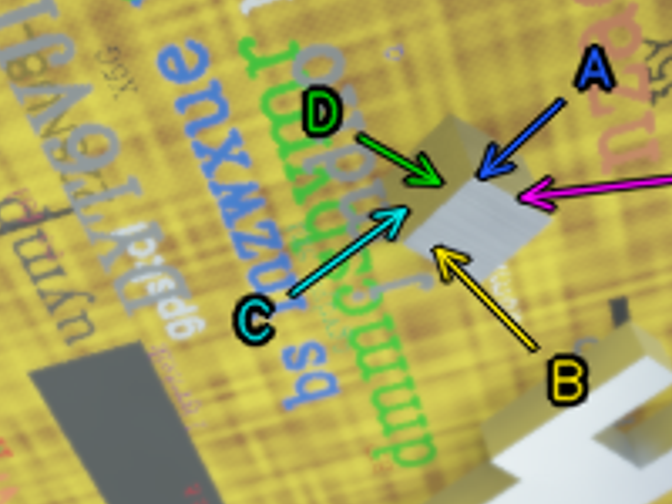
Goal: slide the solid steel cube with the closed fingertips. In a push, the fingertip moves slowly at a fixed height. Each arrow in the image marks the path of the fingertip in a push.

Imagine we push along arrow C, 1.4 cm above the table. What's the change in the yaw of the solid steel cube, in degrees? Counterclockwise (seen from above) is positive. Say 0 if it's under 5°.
-18
